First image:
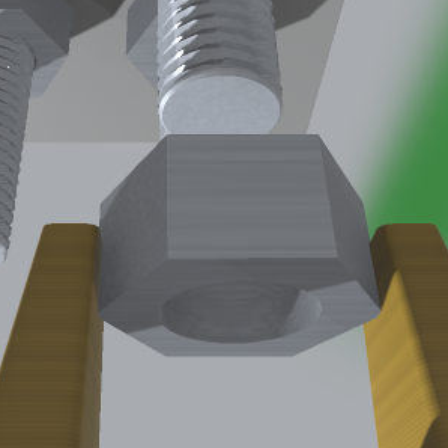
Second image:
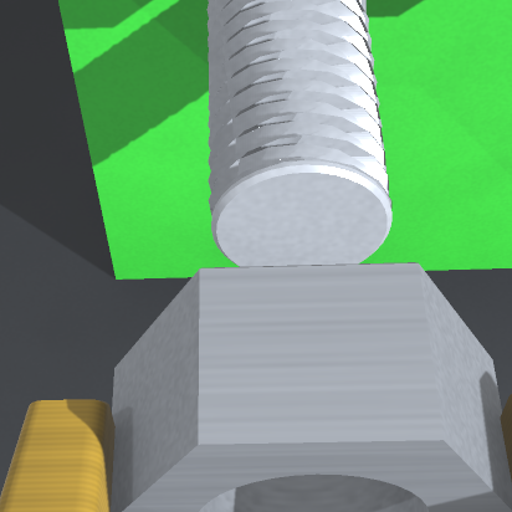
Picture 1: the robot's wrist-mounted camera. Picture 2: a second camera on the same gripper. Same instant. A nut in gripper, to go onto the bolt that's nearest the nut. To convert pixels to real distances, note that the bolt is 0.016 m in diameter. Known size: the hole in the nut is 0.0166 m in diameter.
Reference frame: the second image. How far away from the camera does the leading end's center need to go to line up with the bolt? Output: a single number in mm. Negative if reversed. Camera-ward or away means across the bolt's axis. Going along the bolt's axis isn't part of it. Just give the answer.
0
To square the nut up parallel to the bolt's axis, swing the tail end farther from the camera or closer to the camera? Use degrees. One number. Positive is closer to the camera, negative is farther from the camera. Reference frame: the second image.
0
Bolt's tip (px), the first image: [220, 115]
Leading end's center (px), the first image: [231, 200]
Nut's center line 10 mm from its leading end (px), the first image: [237, 282]
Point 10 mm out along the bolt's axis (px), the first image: [224, 183]
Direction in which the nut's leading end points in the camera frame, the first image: [0.00, -0.84, 0.55]
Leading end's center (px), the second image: [301, 360]
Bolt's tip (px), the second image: [301, 230]
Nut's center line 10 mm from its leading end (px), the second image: [308, 477]
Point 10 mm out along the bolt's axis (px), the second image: [308, 328]
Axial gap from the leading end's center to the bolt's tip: 13 mm
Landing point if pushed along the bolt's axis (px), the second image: [293, 234]
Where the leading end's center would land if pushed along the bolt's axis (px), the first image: [226, 112]
